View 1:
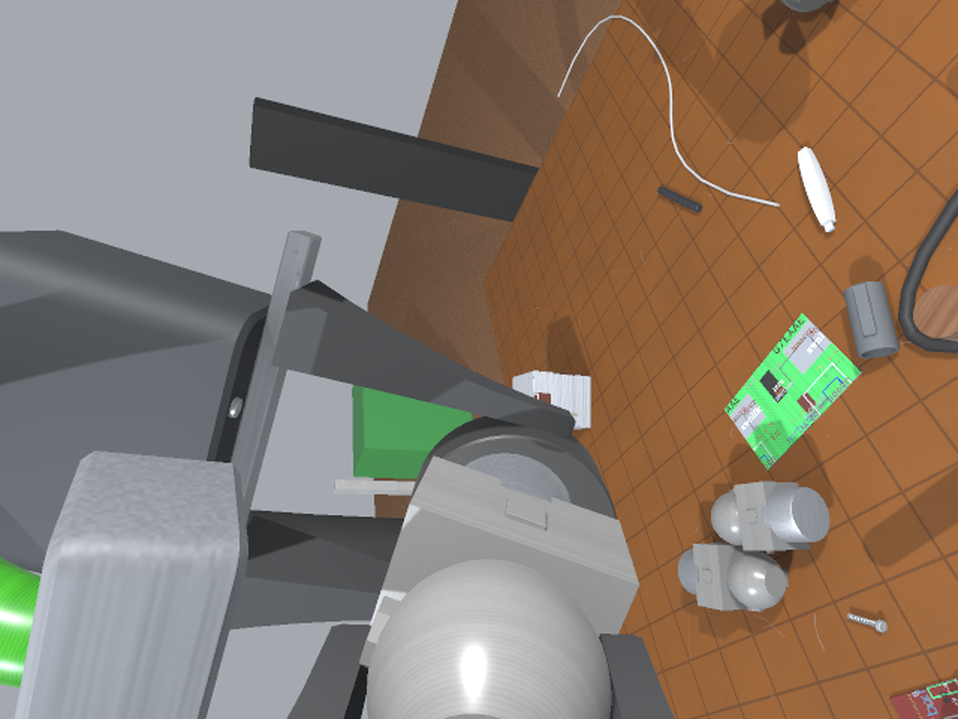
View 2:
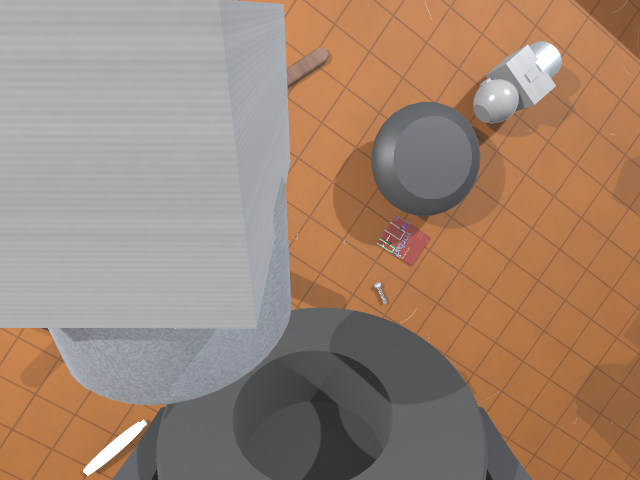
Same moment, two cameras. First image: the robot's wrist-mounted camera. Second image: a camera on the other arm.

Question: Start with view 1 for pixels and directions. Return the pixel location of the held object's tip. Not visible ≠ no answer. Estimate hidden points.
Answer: [506, 513]

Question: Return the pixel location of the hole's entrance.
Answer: [507, 531]

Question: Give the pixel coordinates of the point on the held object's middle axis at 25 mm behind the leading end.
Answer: [500, 575]

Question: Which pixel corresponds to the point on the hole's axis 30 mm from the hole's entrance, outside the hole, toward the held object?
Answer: [510, 598]

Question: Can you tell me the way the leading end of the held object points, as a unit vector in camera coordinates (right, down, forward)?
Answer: [0.09, -0.18, 0.98]

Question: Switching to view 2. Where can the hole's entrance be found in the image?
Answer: [313, 406]

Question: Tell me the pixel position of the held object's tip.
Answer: [187, 317]

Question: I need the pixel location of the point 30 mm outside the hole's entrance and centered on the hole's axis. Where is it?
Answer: [310, 269]

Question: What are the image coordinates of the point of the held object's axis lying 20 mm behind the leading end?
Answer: [155, 184]

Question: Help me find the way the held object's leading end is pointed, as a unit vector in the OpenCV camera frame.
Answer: [0.00, 0.86, 0.52]

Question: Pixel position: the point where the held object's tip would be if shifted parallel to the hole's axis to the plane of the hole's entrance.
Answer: [211, 439]

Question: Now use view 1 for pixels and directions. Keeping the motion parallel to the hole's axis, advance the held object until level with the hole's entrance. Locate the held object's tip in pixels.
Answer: [505, 468]

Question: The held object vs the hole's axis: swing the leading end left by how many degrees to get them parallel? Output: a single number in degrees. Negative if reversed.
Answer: +4

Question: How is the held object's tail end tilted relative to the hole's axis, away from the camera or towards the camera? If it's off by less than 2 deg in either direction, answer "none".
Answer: none

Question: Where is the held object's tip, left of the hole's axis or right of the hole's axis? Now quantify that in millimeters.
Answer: 0.1 mm left

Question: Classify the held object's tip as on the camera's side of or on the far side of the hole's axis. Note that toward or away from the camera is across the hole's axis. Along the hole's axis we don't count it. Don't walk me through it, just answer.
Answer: Camera's side

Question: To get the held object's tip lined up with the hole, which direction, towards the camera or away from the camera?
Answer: Away
